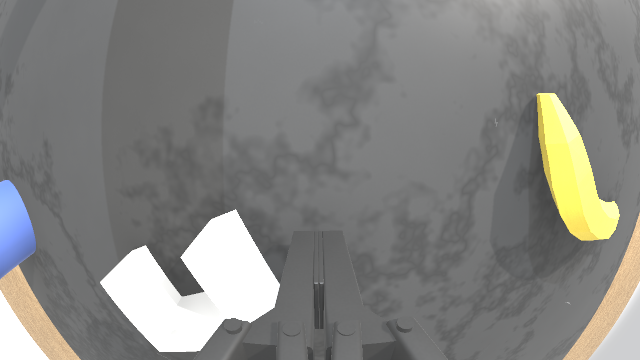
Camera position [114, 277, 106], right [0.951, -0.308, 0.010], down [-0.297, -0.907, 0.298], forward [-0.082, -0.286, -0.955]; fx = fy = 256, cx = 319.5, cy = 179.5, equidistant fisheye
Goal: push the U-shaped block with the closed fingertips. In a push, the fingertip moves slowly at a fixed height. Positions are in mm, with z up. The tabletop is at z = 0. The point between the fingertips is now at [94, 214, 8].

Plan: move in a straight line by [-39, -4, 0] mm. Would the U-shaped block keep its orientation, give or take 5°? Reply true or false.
true

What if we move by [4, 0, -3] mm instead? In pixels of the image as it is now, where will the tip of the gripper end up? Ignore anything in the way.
[327, 247]
